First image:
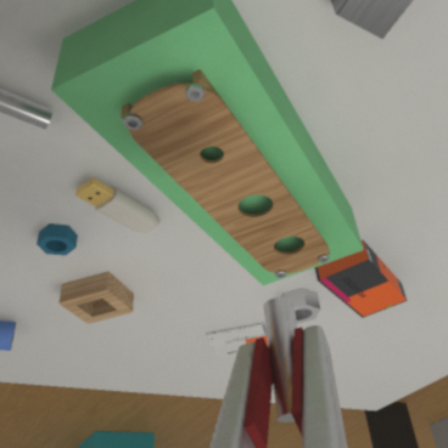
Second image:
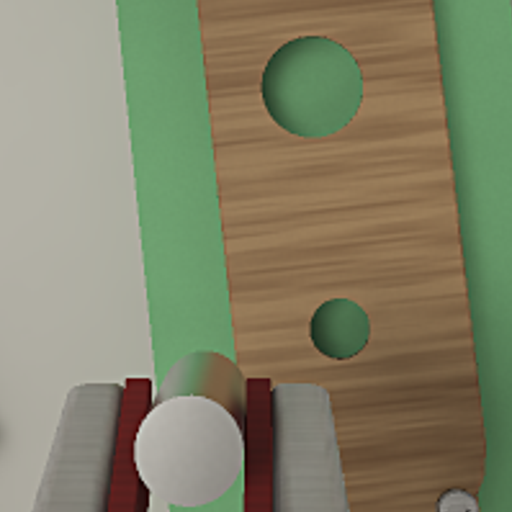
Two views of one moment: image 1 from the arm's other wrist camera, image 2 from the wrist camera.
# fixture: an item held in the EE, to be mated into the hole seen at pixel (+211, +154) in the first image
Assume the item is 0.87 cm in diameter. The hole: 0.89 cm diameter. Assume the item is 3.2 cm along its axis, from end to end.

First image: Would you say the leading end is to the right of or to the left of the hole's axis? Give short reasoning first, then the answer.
Leading end at [278, 304], hole at [211, 154]
Gap along the axis ≈ 67.0 mm
Pushed straight in, it lands at [255, 144]
Its miss has a component of 44.4 px right
Scale that way ≈ 2.72 px/mm
Offset = 44.4 / 2.72 = 16.3 mm
Answer: right
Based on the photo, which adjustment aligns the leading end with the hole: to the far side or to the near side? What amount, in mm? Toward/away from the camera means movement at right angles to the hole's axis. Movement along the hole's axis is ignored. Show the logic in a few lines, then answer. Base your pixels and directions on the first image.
Leading end at [278, 304], hole at [211, 154]
Gap along the axis ≈ 67.0 mm
Pushed straight in, it lands at [255, 144]
Its miss has a component of 7.2 px to the near side
Scale that way ≈ 1.96 px/mm
Offset = 7.2 / 1.96 = 3.7 mm
Answer: 3.7 mm to the far side
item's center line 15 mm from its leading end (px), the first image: [285, 353]
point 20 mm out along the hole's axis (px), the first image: [214, 195]
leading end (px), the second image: [204, 394]
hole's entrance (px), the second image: [340, 328]
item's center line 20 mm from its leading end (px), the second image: [195, 426]
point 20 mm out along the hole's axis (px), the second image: [346, 347]
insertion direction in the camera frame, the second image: [0.01, 0.07, 1.00]
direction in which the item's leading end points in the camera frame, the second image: [0.00, 0.10, 1.00]
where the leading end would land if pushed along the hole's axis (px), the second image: [226, 317]
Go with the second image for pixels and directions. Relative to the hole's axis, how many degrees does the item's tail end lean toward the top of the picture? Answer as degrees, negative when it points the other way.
1
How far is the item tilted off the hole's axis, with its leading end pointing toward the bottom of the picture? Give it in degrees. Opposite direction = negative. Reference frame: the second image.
1
